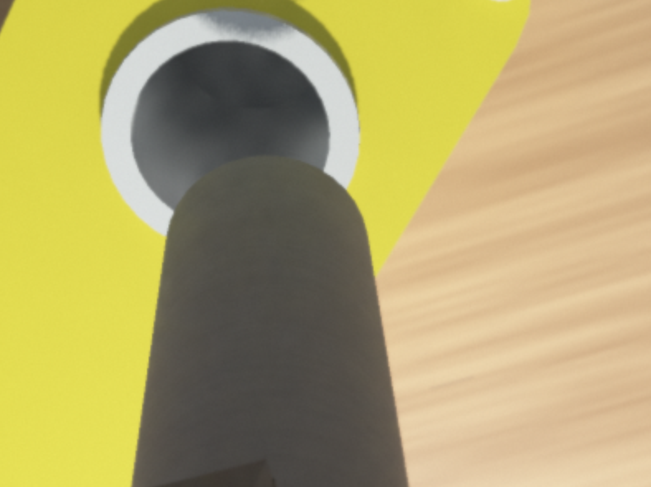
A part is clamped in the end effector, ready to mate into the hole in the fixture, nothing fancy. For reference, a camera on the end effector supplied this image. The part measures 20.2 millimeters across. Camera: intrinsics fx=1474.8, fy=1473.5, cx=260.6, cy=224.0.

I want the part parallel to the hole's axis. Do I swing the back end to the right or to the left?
left
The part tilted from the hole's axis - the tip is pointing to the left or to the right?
left
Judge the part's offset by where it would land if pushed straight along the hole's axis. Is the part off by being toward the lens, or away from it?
Away from the lens, 6 mm.
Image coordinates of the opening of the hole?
(229, 137)
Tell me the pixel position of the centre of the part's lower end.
(266, 242)
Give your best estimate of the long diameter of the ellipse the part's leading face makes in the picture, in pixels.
162 px
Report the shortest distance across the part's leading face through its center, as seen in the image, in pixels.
146 px
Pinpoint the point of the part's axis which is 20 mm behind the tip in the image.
(268, 336)
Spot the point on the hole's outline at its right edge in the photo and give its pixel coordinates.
(328, 153)
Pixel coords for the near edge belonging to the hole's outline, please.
(245, 41)
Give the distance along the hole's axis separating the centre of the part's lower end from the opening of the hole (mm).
12 mm
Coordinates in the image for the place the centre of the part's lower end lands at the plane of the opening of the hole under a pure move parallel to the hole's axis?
(272, 196)
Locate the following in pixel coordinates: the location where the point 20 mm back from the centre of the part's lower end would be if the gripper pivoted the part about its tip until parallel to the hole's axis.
(255, 333)
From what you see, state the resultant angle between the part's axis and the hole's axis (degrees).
3°
